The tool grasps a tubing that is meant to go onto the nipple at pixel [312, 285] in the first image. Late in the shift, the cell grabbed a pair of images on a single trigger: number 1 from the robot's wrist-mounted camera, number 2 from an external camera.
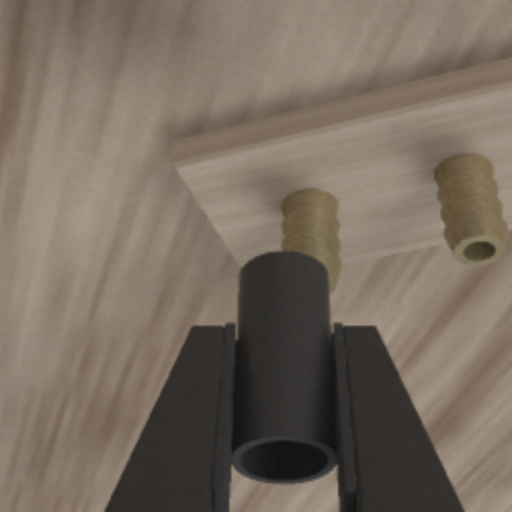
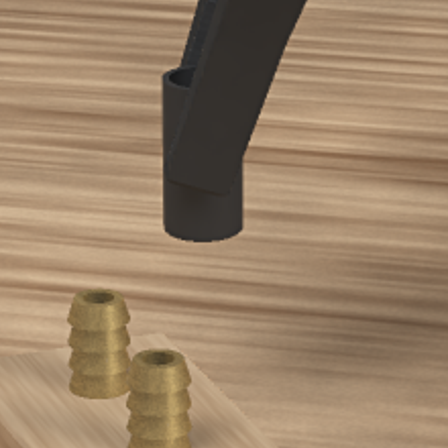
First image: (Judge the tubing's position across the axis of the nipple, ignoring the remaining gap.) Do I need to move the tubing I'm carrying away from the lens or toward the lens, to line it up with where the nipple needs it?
I need to move it away from the lens.

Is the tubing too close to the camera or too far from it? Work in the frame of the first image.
Too close

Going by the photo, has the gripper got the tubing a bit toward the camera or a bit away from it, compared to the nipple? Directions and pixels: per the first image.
A bit toward the camera, 17.0 mm.

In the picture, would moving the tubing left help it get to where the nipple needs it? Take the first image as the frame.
No
